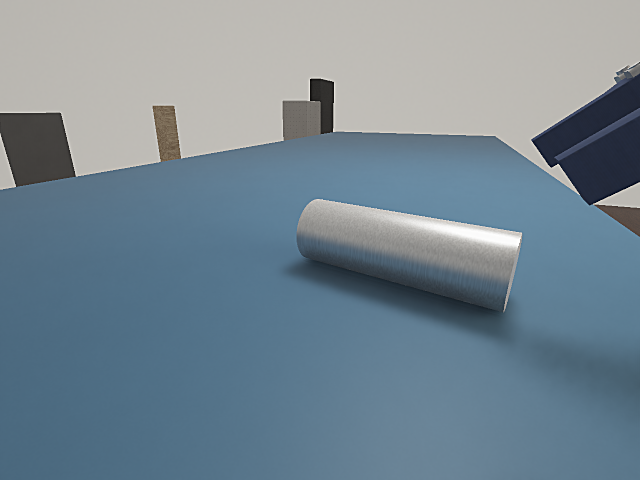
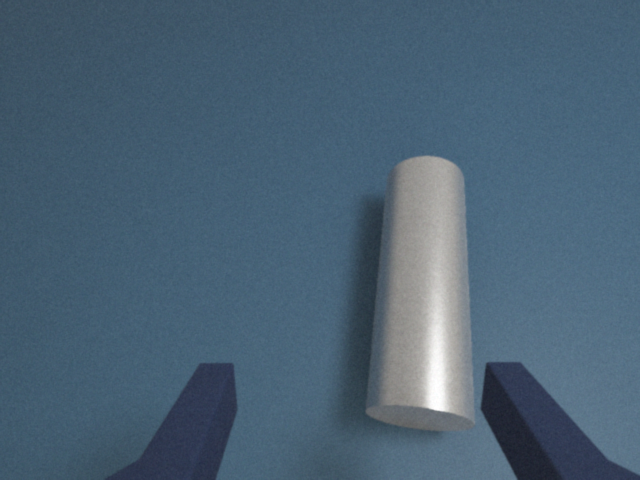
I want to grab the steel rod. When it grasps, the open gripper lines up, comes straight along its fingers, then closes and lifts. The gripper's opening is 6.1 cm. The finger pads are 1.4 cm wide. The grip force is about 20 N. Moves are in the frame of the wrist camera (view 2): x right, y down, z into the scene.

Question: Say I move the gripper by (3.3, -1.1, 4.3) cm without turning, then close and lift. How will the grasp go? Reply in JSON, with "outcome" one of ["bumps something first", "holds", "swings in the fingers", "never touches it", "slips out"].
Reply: {"outcome": "slips out"}

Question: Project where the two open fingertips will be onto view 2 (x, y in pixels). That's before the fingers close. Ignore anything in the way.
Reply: (353, 311) and (528, 310)

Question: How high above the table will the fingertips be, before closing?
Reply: 4.1 cm

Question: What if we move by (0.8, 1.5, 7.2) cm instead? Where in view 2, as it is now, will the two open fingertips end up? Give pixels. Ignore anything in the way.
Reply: (288, 362) and (432, 361)

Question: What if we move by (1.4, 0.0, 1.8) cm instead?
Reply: (295, 365) and (504, 364)

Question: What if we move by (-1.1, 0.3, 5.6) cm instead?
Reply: (237, 343) and (396, 342)
